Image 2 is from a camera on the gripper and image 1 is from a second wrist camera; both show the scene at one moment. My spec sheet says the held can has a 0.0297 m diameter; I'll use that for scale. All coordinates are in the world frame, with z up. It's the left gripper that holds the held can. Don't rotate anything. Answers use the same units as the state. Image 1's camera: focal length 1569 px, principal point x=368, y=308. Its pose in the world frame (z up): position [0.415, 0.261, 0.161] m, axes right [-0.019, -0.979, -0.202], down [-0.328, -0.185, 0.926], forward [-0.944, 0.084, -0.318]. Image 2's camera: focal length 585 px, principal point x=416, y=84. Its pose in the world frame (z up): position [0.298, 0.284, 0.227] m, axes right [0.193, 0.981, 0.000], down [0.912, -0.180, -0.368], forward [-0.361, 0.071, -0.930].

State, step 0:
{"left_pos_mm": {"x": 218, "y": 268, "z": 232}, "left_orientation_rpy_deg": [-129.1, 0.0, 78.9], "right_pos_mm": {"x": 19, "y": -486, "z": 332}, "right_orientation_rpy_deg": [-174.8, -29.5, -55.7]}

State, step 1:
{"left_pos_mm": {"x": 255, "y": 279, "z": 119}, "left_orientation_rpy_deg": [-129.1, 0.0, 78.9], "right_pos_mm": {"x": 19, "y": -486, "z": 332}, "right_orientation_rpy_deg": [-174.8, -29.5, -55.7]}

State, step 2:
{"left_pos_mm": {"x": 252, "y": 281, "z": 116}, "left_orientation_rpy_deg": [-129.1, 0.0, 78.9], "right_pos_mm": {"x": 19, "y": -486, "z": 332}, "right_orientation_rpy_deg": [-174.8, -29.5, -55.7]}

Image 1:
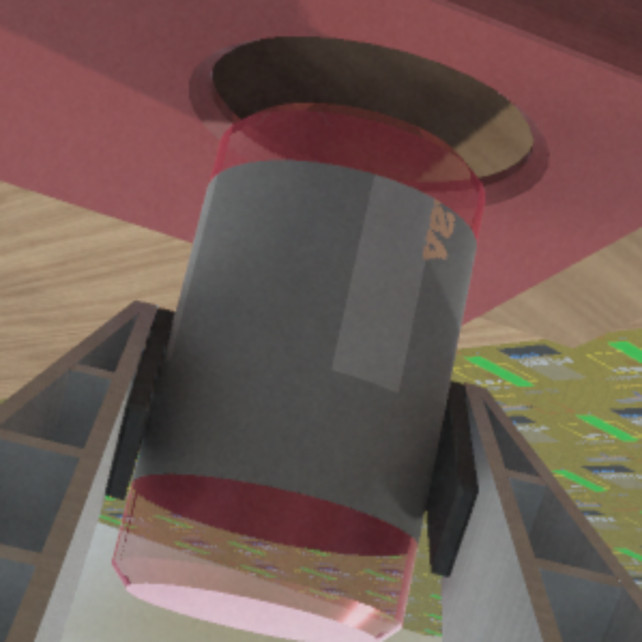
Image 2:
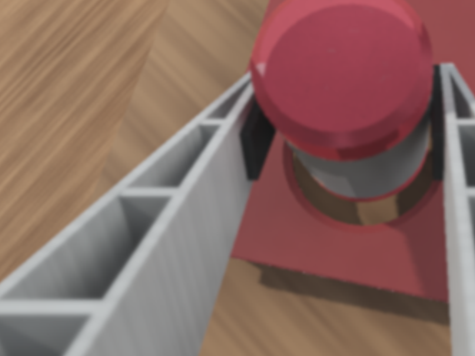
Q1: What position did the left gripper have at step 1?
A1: {"x": 255, "y": 279, "z": 119}
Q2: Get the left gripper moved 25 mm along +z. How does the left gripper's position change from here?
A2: {"x": 0, "y": 0, "z": 25}
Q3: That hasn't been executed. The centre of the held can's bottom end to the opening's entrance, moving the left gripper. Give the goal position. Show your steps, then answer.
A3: Now at {"x": 252, "y": 281, "z": 116}
Move by {"x": 1, "y": -1, "z": -3}
x: 252 + 1 = 253
y: 281 - 1 = 280
z: 116 - 3 = 113
Answer: {"x": 253, "y": 280, "z": 113}
